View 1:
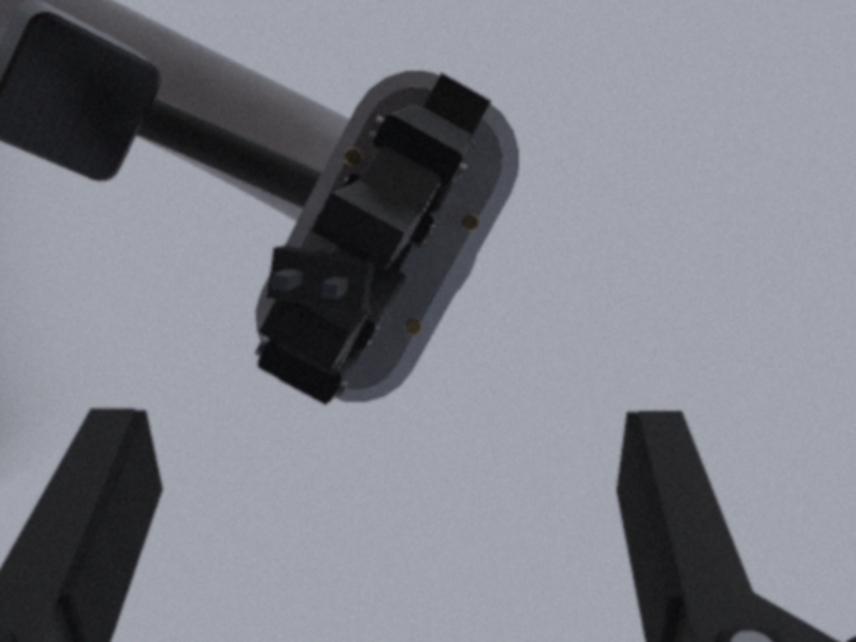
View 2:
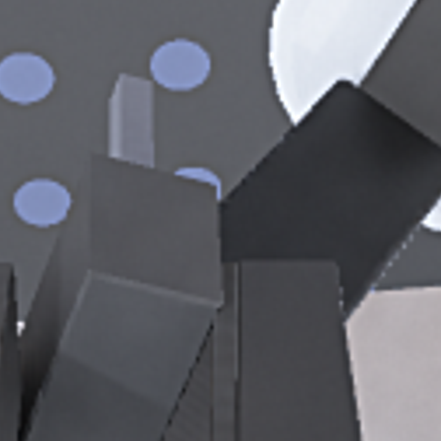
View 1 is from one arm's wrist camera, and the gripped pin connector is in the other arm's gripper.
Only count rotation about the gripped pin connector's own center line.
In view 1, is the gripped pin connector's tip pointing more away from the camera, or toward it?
Toward
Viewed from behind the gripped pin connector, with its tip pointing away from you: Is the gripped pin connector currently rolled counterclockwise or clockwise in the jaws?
Clockwise
